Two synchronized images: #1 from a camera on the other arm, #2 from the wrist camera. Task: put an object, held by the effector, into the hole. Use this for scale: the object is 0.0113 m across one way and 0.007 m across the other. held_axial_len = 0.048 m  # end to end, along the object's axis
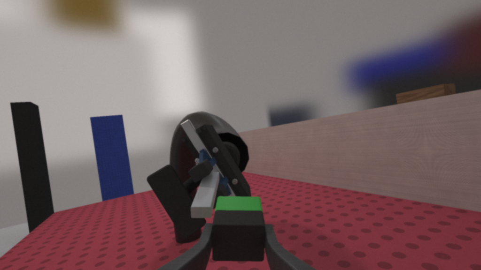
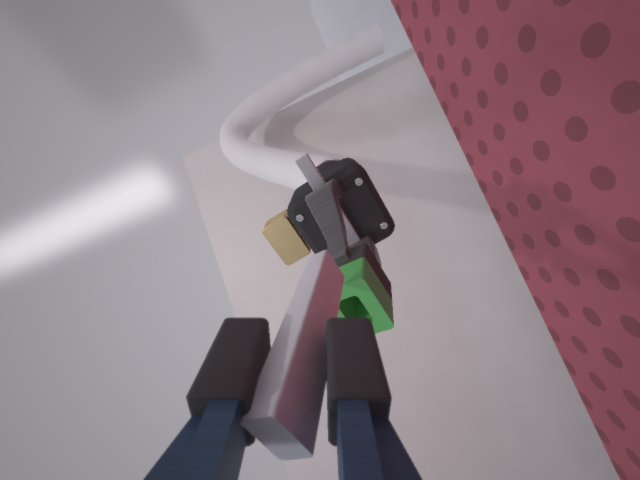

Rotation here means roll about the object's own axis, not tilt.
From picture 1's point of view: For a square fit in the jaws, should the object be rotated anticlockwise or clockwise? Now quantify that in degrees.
anticlockwise, 32°
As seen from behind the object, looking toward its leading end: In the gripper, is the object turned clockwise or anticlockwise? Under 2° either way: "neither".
anticlockwise
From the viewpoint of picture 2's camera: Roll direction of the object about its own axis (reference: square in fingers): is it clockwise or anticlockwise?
anticlockwise
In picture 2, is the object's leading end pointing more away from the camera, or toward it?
away
